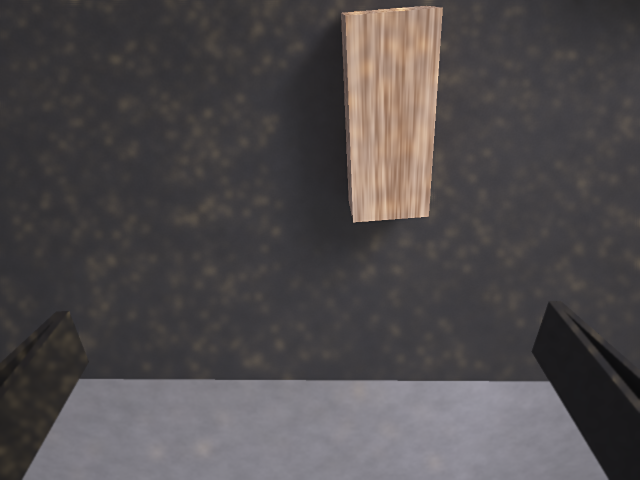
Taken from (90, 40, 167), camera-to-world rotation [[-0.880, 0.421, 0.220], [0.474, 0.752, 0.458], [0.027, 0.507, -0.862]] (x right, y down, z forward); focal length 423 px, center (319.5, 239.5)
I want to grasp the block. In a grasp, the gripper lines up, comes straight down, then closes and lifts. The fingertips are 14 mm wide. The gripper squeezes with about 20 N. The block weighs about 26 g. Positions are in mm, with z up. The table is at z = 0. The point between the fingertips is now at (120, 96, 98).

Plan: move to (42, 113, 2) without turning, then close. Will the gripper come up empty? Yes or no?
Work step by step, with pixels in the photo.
Open fingertips: (378, 115) and (629, 112)
Their height above the table: 2 mm
Way in: a finger hits the block at (387, 106).
Answer: Yes

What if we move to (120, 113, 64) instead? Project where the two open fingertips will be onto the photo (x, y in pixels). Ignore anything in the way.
(173, 292) and (497, 286)

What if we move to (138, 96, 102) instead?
(7, 381) and (464, 370)

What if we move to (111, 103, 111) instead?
(110, 389) and (622, 377)
